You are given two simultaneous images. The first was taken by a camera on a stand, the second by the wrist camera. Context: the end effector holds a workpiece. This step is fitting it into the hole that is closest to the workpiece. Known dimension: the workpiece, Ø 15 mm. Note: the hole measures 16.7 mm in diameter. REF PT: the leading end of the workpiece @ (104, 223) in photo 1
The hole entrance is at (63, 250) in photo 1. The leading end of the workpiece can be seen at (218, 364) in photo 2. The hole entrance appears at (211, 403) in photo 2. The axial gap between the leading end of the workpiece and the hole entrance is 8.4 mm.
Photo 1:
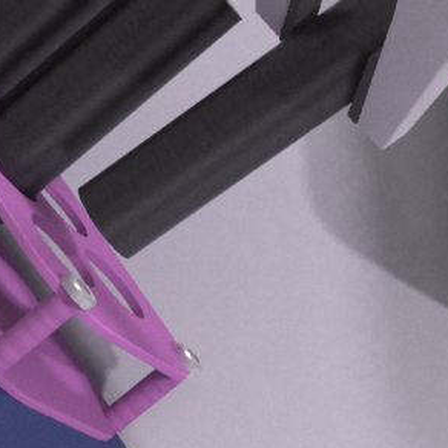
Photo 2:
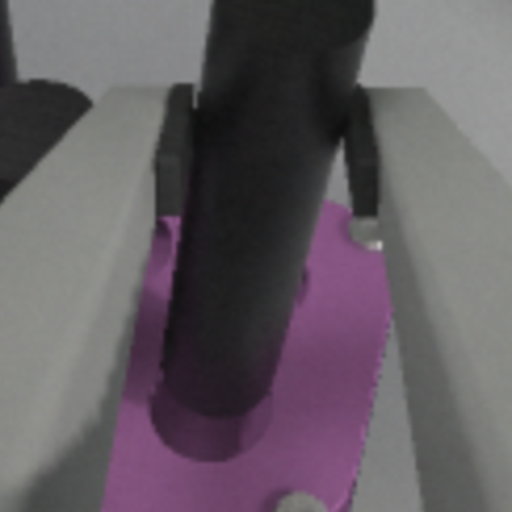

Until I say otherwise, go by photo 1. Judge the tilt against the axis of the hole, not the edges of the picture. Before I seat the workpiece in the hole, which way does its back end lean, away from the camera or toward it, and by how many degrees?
Toward the camera, by 2.4 degrees.

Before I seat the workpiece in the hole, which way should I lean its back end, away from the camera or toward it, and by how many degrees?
Away from the camera, by 2.4 degrees.

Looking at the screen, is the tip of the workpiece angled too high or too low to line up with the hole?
Too high

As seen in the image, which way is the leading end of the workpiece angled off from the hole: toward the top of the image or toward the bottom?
top

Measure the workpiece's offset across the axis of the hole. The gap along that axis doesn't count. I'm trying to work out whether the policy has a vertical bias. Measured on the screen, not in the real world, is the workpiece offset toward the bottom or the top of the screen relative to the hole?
Bottom

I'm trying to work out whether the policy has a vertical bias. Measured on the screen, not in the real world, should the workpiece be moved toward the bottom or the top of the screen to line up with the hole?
Top

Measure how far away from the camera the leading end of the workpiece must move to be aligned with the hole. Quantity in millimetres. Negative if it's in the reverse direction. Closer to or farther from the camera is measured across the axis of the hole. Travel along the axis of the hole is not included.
-0.6
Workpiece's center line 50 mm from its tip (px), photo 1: (346, 50)
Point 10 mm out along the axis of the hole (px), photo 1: (107, 213)
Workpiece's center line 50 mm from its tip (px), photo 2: (271, 109)
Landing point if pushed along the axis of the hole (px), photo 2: (217, 397)
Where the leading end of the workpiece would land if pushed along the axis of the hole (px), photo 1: (67, 254)
